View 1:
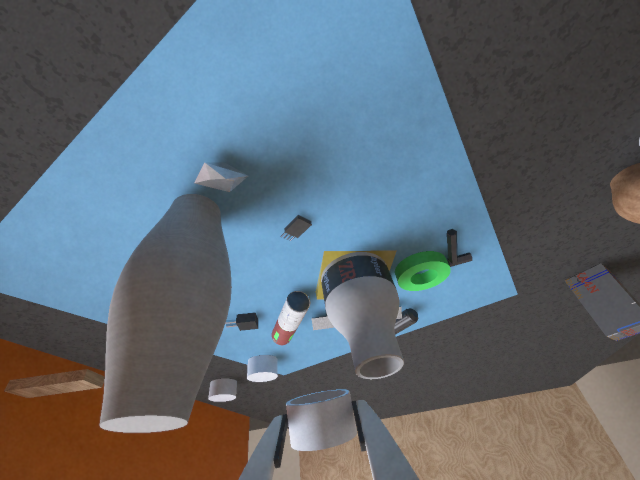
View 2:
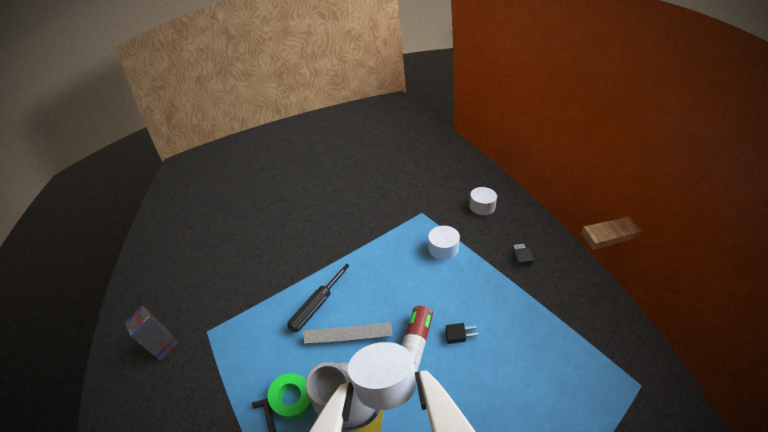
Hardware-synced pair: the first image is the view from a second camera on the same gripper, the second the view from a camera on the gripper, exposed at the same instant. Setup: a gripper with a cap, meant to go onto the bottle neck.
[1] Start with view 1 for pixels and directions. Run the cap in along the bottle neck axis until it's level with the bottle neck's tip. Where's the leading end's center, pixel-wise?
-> (315, 372)
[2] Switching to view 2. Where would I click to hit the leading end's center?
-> (385, 386)
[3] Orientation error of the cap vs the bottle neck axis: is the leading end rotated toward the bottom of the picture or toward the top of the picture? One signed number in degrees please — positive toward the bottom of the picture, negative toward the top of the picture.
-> 29
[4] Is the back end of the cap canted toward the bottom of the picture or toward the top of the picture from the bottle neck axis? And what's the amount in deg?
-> 29° up
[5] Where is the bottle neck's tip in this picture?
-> (327, 383)
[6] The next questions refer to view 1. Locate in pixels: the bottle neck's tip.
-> (379, 368)
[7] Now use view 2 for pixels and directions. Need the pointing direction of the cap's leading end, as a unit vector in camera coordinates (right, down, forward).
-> [0.17, 0.93, 0.33]
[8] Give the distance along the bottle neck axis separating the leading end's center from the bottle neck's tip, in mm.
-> 14.0
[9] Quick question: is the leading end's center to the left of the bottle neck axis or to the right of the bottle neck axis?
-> Right
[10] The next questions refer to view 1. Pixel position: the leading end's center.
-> (318, 396)
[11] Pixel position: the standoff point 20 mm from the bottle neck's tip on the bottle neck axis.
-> (389, 401)
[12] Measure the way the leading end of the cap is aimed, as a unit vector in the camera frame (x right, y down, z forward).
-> [-0.17, -0.93, 0.33]
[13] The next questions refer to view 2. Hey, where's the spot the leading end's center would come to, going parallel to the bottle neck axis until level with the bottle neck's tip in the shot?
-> (388, 389)
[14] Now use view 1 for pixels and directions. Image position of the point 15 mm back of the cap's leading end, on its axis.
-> (322, 426)
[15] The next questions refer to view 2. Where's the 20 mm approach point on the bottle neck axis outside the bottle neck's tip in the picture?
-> (318, 377)
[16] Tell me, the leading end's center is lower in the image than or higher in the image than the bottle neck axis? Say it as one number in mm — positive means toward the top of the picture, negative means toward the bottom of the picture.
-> -3.8
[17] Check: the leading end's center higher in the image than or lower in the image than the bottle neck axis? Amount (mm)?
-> 3.8 mm lower
